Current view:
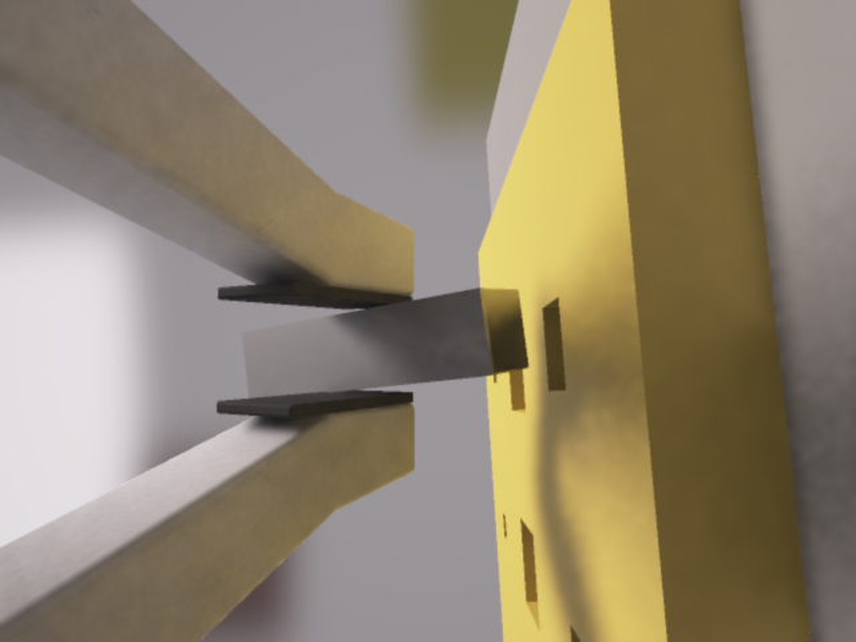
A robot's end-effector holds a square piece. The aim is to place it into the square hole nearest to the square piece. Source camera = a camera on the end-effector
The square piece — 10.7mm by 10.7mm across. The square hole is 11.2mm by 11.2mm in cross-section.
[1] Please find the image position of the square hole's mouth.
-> (553, 346)

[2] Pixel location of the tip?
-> (507, 329)

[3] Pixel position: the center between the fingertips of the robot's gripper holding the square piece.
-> (379, 349)

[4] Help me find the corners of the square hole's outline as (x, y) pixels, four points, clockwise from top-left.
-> (542, 308), (558, 296), (566, 391), (548, 391)

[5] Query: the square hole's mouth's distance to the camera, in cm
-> 8.5 cm

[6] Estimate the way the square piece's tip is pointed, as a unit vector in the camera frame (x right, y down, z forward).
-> [0.83, -0.14, -0.54]

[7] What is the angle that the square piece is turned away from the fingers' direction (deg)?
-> 91.8°

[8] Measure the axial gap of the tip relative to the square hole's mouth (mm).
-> 5.7 mm

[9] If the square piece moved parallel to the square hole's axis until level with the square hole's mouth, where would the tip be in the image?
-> (552, 327)

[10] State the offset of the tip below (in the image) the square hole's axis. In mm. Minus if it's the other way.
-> -2.5

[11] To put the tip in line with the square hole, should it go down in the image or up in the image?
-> down

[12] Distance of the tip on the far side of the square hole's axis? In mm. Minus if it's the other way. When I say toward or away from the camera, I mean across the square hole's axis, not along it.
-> 0.0

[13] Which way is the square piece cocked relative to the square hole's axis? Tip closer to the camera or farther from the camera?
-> closer

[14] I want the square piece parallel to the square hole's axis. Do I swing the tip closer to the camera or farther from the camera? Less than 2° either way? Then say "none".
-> farther

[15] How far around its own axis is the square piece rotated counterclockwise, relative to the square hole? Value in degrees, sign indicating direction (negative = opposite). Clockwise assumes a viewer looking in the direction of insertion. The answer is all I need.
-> -4.1

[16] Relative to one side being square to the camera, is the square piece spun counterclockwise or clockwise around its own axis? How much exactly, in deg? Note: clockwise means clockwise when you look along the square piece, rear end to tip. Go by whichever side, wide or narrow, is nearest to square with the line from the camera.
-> counterclockwise, 1.6°

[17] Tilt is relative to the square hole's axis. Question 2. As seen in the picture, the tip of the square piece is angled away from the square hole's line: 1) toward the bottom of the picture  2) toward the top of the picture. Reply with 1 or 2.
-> 2

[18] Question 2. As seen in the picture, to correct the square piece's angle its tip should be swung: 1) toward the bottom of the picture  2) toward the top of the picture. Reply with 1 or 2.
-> 1
